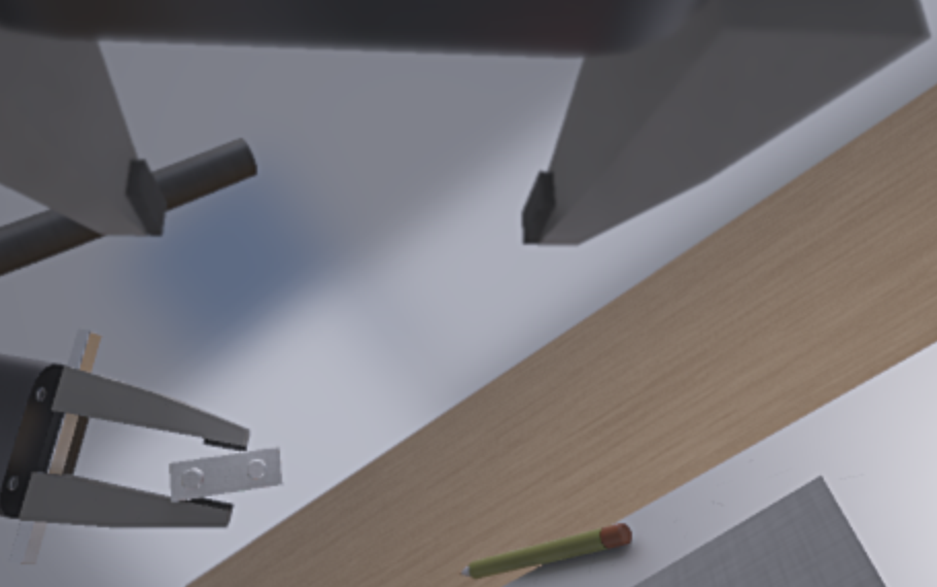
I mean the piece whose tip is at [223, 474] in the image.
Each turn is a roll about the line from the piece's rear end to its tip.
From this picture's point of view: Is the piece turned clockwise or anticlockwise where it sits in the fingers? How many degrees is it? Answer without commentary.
18.5° anticlockwise
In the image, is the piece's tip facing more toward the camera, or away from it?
toward
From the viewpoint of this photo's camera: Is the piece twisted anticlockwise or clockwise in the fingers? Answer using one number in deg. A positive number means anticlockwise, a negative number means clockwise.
18.5
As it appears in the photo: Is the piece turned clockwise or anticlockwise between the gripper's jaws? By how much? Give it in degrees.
18.5° anticlockwise
